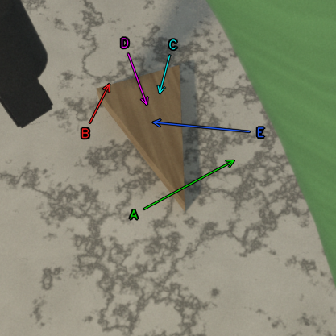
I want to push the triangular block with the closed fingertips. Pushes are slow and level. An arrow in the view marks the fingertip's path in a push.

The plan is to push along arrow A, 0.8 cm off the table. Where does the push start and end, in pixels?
From (143, 209) to (233, 160)

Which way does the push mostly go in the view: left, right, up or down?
right

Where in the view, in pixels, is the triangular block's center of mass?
(153, 121)

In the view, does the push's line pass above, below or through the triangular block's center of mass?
Below it

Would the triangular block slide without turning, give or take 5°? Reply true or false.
false
